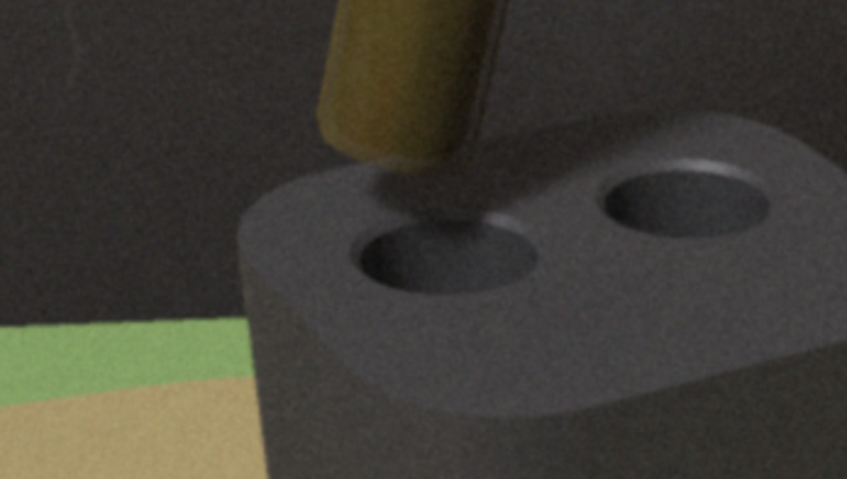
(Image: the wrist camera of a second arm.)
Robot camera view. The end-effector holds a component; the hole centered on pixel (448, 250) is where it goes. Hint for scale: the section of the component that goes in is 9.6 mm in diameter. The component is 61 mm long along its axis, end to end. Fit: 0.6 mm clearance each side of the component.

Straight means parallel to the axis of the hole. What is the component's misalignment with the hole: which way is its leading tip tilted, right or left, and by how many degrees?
Left, 16 degrees
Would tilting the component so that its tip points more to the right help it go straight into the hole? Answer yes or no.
yes
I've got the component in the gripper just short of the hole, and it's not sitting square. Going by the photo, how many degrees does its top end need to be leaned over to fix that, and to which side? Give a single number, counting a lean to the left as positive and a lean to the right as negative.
16°
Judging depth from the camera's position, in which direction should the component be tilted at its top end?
Toward the camera's position
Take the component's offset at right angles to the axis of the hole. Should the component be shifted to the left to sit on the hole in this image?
No
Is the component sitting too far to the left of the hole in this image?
Yes
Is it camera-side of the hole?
No.
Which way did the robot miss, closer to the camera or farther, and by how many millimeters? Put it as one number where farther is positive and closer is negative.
+5.5 mm
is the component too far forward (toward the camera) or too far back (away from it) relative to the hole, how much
too far back, 5.5 mm
